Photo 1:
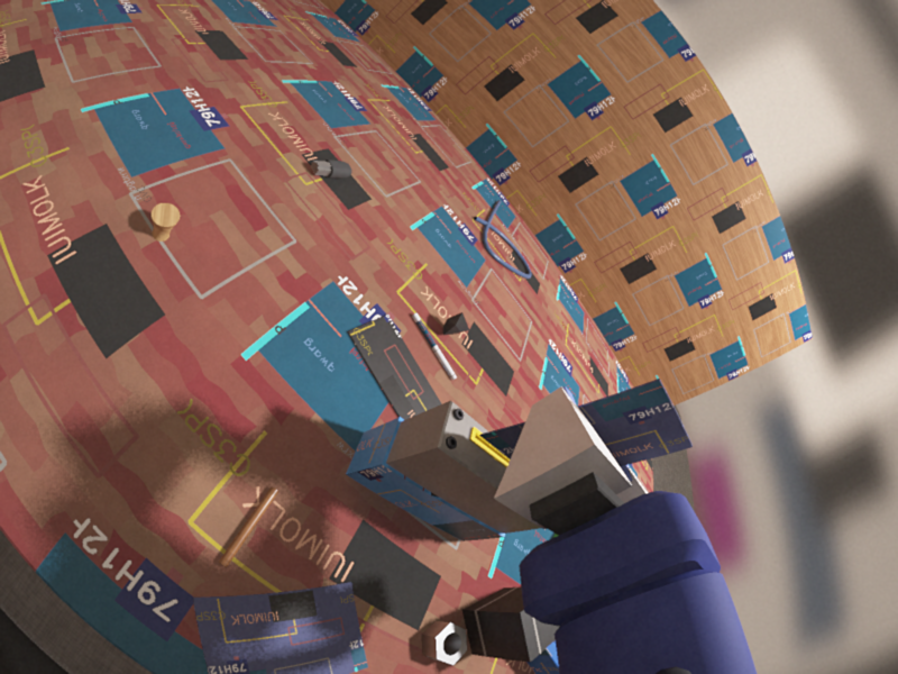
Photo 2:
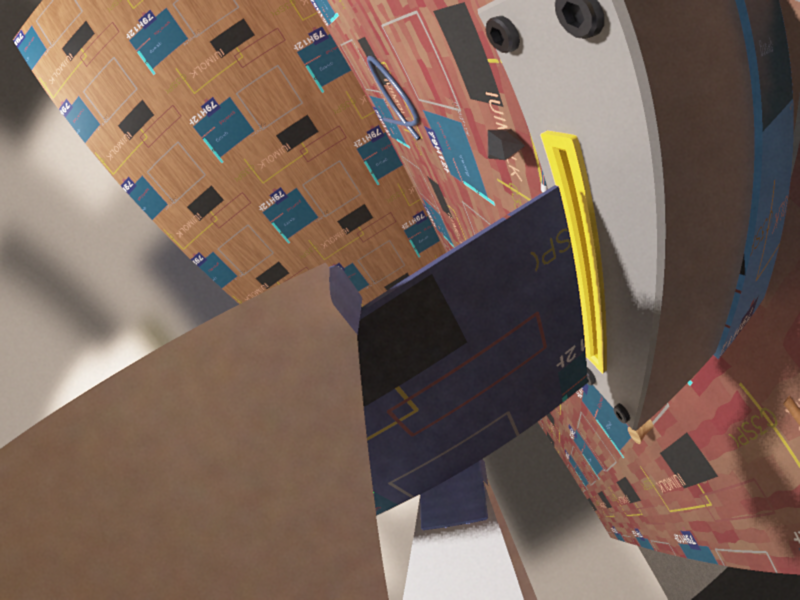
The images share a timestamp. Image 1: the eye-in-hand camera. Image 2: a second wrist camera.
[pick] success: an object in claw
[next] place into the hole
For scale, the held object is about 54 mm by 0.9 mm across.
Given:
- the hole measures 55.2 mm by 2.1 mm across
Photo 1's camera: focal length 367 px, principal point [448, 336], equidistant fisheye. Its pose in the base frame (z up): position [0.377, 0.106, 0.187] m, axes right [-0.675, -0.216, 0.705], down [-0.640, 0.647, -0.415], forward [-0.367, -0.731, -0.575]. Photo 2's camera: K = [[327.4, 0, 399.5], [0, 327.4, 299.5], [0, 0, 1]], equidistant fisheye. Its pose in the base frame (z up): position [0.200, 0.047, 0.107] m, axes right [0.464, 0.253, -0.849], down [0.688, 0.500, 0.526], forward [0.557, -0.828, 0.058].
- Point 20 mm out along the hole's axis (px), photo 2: [507, 336]
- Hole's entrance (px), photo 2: [587, 281]
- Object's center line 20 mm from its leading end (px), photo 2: [502, 368]
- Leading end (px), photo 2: [581, 309]
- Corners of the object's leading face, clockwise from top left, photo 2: [557, 192], [561, 193], [588, 379], [585, 377]
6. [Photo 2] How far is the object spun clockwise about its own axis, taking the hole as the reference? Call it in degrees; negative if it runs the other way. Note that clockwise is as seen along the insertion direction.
-0.7
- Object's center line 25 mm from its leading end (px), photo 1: [554, 451]
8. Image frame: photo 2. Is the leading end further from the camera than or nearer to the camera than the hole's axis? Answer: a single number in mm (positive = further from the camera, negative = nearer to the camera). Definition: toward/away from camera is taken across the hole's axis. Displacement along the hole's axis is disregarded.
1.0
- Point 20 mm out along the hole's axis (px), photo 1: [541, 452]
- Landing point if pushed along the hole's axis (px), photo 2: [595, 298]
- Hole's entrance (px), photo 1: [509, 461]
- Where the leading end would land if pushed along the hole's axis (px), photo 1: [505, 462]
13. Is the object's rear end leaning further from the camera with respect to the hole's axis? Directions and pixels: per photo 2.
No
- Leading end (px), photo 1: [511, 460]
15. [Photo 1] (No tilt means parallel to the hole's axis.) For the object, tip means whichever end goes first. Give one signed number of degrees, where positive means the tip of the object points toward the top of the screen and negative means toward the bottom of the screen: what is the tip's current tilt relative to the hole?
3.6
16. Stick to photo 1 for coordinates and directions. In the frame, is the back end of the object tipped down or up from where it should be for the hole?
down
